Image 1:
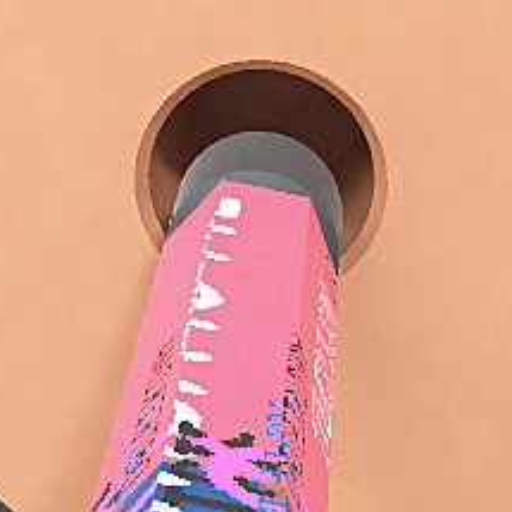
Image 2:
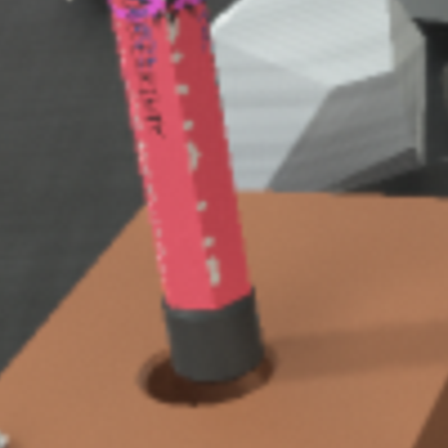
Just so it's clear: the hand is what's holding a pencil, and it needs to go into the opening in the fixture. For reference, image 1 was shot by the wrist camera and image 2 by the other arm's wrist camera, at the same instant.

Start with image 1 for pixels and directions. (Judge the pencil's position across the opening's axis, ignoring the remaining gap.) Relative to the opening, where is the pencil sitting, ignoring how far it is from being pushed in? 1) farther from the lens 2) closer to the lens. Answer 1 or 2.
1
